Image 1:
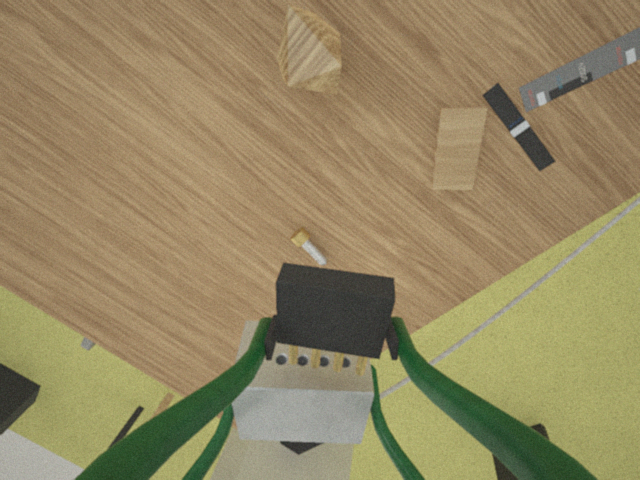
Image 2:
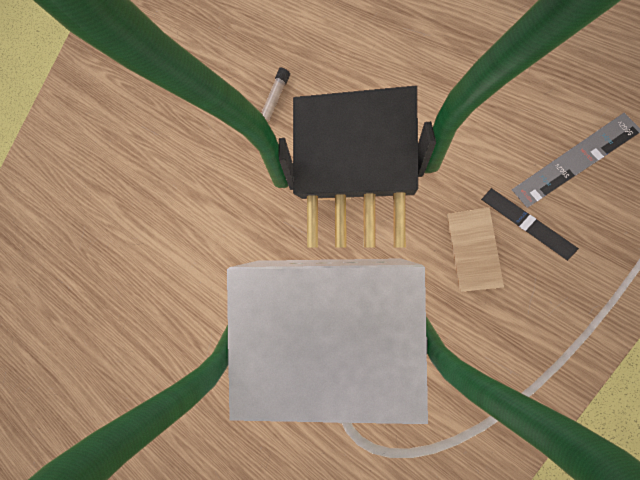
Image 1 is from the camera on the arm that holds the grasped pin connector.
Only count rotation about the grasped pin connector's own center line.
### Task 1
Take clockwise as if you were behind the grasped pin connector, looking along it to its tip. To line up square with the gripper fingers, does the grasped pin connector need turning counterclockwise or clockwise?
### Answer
counterclockwise

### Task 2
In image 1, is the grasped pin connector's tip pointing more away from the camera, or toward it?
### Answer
away

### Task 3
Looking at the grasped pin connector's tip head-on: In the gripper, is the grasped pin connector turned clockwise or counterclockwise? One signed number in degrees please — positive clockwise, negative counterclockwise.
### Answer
-7
